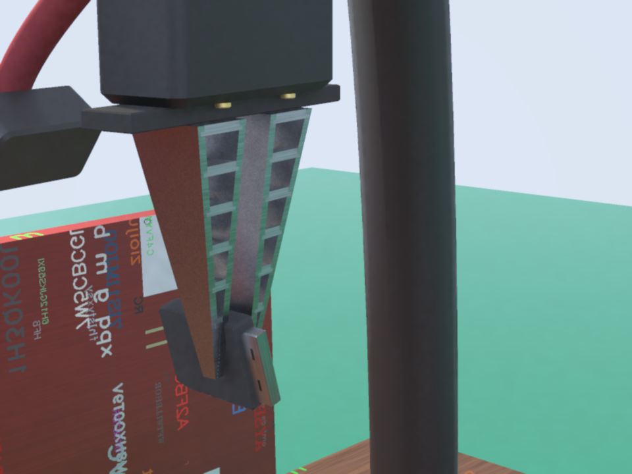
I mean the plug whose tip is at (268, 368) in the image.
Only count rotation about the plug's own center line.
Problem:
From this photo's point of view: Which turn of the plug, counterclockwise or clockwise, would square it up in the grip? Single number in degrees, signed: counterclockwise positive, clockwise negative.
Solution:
-15
